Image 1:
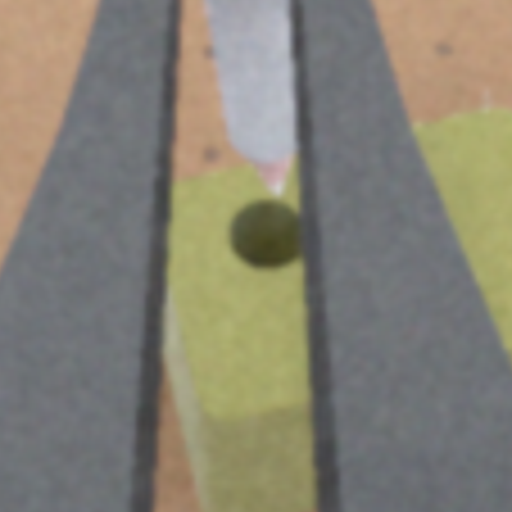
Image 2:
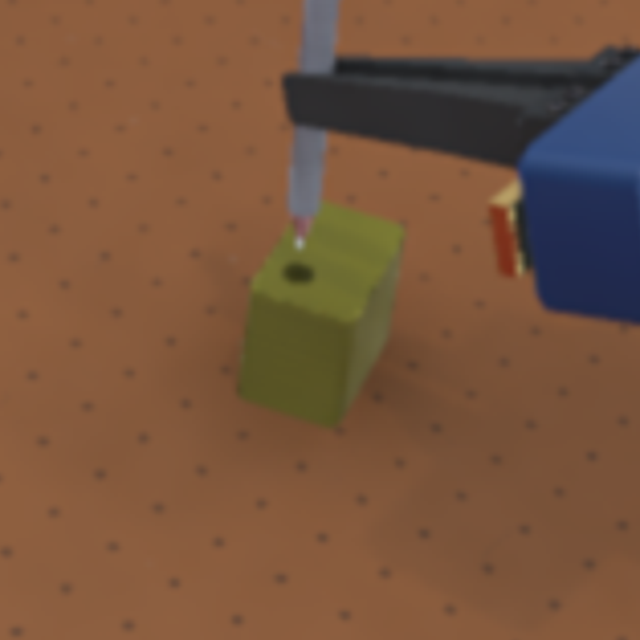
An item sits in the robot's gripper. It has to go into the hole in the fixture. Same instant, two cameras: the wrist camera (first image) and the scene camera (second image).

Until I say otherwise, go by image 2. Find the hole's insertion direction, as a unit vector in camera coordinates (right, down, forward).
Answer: [-0.10, 0.87, 0.48]
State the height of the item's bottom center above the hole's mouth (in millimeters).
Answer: 8.1
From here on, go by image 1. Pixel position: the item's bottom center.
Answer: [276, 191]
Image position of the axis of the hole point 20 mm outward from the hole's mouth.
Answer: [270, 145]
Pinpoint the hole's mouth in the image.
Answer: [267, 234]
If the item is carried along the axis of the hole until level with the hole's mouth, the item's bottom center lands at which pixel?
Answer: [275, 224]
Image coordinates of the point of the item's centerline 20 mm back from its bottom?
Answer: [263, 97]
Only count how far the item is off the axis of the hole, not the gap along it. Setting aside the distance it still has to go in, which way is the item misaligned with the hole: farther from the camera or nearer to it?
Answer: Farther
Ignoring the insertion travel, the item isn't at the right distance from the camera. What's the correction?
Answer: Bring it closer to the camera.
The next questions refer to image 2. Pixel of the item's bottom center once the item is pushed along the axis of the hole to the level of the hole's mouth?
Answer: [296, 270]
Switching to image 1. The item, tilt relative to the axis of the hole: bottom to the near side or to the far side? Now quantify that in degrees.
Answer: 0°
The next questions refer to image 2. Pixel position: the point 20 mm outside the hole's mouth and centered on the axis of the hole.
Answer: [306, 213]
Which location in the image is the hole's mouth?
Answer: [298, 273]
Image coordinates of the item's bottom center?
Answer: [299, 246]
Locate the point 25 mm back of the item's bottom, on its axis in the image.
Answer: [306, 174]
